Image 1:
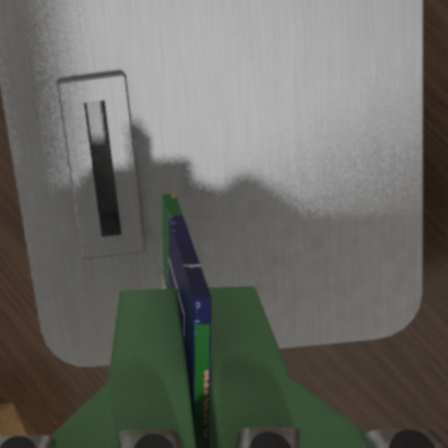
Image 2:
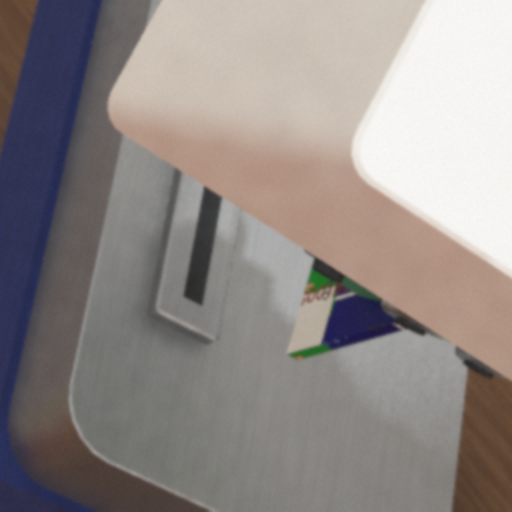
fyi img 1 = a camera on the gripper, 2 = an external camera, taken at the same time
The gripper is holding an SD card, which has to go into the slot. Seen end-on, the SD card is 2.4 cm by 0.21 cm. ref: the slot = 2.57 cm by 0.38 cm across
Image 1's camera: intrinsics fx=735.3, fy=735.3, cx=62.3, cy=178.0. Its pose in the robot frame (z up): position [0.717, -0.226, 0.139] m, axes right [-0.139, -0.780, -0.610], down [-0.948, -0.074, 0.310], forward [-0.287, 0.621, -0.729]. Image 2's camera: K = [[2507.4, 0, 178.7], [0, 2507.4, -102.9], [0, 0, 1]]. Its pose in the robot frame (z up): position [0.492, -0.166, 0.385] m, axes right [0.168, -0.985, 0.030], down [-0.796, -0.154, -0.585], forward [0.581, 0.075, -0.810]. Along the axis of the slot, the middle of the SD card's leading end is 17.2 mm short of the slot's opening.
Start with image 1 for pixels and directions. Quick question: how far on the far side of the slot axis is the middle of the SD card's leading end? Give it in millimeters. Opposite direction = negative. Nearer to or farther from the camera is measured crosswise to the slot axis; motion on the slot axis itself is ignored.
12
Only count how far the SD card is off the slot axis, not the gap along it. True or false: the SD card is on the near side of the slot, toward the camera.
False
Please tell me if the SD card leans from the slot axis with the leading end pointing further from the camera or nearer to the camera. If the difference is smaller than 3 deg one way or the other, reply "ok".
nearer
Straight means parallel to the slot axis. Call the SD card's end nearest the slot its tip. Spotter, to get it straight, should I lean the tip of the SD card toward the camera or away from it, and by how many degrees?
Away from the camera, 4°
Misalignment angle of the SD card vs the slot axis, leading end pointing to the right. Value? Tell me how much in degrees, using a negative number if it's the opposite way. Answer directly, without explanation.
-2
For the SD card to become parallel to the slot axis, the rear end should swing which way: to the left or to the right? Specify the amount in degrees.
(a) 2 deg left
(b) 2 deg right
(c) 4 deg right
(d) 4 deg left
a
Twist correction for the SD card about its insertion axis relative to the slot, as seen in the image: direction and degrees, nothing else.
counterclockwise 5°
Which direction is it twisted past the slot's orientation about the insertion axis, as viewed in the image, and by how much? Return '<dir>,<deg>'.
clockwise,5
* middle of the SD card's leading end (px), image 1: [169, 261]
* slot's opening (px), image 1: [103, 170]
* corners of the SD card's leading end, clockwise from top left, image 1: [161, 193], [175, 193], [175, 324], [163, 325]
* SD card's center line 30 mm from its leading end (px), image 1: [199, 373]
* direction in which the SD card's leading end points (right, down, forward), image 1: [0.01, -0.36, 0.93]
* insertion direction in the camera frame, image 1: [0.05, -0.30, 0.95]
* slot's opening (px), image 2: [206, 228]
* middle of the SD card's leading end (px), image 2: [311, 287]
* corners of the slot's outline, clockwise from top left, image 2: [210, 153], [228, 163], [202, 306], [183, 296]
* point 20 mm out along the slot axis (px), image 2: [285, 189]
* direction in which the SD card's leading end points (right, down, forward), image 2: [-0.60, 0.32, 0.73]
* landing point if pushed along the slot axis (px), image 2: [241, 318]
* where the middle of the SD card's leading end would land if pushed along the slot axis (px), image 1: [160, 223]
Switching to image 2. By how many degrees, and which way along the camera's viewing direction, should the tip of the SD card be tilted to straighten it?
2° toward the camera
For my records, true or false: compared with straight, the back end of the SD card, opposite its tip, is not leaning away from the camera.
True
